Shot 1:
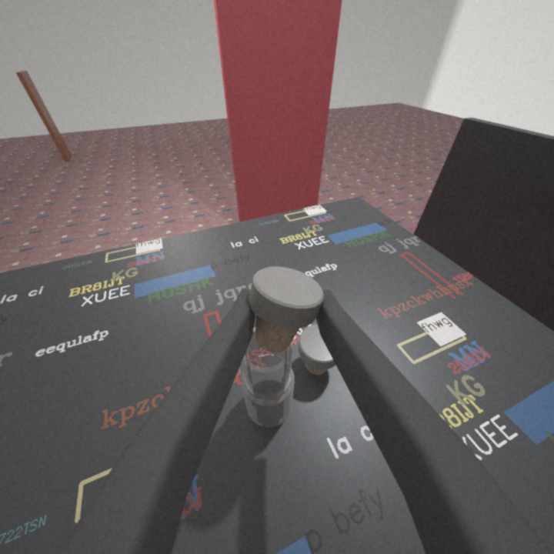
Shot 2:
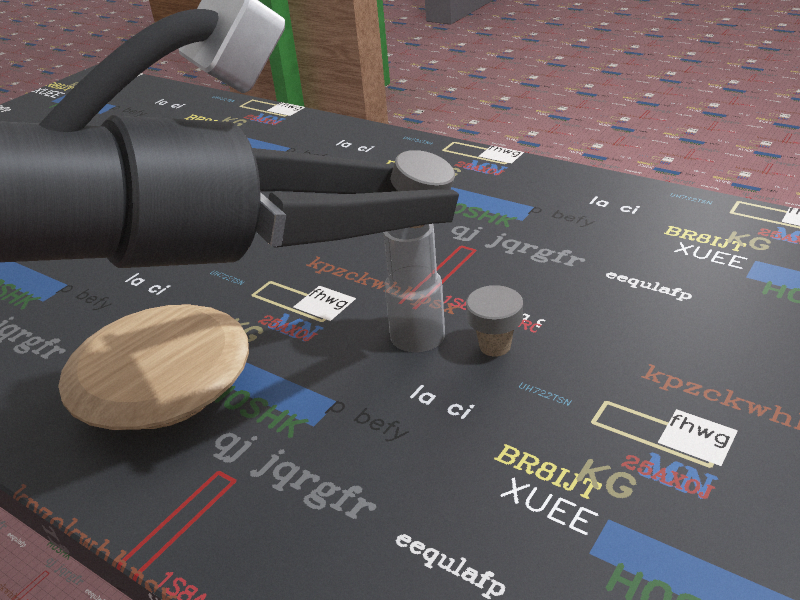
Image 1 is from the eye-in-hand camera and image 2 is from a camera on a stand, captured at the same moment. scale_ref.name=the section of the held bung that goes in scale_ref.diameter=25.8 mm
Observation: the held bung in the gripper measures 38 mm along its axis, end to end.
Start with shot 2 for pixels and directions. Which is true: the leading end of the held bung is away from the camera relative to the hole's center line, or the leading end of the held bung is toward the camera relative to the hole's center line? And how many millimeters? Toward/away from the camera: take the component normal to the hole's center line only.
Toward, 3.6 mm
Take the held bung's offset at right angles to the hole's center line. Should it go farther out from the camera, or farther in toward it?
Farther out from the camera, 3.6 mm.
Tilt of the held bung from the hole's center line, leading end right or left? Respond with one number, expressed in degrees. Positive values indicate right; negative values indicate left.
-18
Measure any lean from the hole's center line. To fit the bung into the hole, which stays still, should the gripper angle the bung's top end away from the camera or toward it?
Angle the top end 5 degrees away from the camera.
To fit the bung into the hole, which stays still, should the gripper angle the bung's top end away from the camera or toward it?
Angle the top end 5 degrees away from the camera.
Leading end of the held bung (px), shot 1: (272, 338)
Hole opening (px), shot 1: (266, 346)
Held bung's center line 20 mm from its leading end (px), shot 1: (280, 311)
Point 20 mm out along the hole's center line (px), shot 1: (265, 326)
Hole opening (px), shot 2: (408, 228)
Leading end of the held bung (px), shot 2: (409, 218)
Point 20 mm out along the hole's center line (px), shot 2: (405, 199)
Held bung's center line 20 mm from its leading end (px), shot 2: (418, 191)
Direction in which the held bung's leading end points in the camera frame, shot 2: [-0.24, 0.74, 0.63]
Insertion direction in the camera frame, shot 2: [0.08, 0.81, 0.58]
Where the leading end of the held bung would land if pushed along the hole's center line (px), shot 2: (411, 230)
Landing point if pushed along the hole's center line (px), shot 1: (272, 347)
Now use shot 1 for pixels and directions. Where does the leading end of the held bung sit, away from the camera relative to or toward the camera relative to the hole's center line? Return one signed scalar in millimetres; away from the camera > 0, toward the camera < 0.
-0.8
